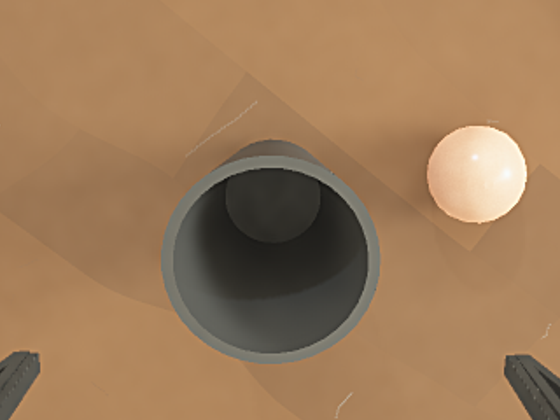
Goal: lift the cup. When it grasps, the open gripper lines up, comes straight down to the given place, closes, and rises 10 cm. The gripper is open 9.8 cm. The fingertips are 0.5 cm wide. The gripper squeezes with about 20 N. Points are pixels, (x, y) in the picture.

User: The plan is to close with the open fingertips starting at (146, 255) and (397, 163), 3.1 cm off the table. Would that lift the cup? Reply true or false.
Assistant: true
